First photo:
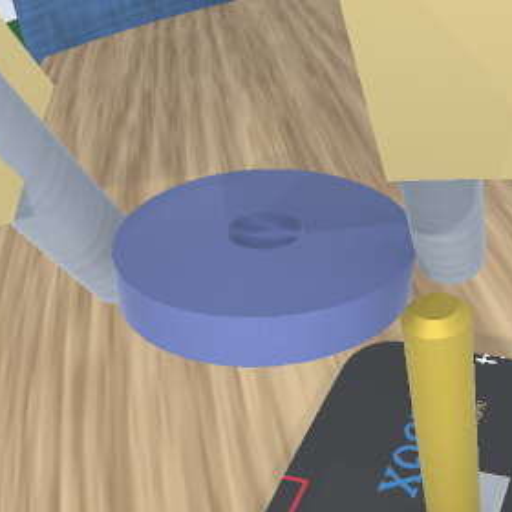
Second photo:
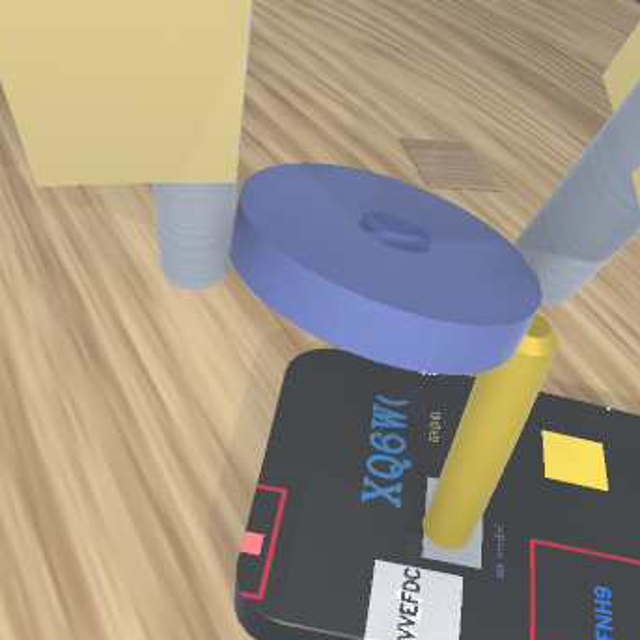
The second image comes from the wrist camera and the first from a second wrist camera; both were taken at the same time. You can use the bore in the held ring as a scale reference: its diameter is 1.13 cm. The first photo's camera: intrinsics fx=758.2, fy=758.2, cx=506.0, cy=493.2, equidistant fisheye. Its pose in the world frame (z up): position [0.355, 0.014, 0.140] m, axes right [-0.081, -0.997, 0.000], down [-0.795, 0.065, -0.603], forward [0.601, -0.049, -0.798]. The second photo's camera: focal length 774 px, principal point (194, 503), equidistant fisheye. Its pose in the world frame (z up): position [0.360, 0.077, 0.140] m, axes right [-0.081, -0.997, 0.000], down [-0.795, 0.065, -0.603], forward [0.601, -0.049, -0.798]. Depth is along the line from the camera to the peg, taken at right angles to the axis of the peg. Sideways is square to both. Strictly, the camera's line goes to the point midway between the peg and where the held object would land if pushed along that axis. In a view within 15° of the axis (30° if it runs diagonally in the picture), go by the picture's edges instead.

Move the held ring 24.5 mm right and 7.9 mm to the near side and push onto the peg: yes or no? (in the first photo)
No. Swing the held ring's tail end 12° left and 3° to the near side, pivoting on its bottom. Then make that move, and guide it straight on.

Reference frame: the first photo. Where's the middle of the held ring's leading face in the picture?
(265, 276)

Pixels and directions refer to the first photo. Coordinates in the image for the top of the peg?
(435, 305)

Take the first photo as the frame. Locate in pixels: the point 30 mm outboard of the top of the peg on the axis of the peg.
(421, 124)

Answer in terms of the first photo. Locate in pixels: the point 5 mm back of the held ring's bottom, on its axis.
(264, 247)

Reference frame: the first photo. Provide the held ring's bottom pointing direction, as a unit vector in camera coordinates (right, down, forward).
[-0.18, 0.67, 0.72]

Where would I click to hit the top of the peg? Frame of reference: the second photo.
(530, 323)

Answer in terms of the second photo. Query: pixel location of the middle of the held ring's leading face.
(378, 278)

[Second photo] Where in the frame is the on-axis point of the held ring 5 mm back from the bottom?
(389, 249)

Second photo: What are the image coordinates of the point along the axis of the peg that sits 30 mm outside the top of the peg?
(588, 156)

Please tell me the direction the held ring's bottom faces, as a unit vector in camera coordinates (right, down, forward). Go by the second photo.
[-0.18, 0.67, 0.72]

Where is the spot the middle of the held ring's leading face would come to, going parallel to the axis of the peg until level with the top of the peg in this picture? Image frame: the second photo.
(372, 309)

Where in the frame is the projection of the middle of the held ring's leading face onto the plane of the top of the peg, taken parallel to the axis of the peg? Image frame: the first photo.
(272, 305)

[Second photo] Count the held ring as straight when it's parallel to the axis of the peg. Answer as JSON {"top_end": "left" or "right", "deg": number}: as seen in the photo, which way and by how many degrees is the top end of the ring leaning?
{"top_end": "right", "deg": 7}

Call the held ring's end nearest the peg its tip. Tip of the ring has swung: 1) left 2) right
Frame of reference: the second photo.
1
